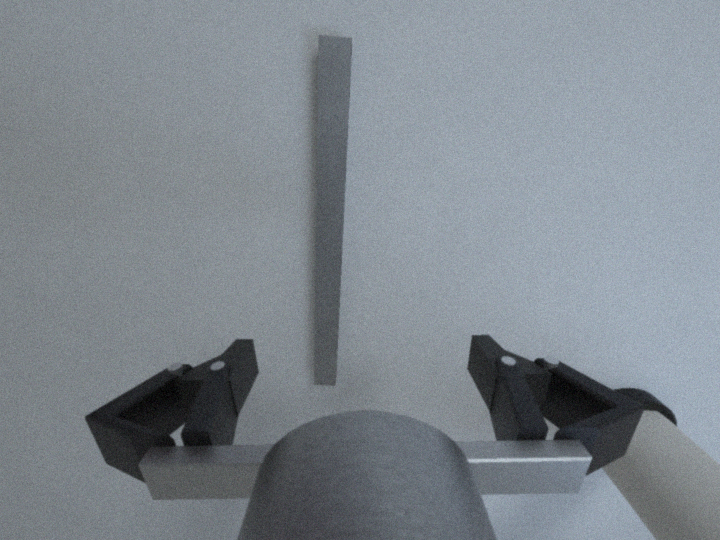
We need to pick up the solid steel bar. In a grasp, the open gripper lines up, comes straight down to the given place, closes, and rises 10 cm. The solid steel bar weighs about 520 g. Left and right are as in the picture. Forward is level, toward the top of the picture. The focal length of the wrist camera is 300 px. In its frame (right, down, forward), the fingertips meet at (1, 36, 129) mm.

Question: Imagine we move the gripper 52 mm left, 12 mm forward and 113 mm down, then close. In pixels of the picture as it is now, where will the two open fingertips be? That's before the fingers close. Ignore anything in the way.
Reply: (233, 250) and (353, 248)

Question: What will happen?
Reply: It's held firmly, and lifts cleanly.

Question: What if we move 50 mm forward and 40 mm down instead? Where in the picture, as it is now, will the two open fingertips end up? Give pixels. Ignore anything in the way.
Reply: (268, 221) and (455, 217)

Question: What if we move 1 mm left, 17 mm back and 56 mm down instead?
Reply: (286, 322) and (434, 320)

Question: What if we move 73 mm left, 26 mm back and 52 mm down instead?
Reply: (170, 338) and (317, 335)
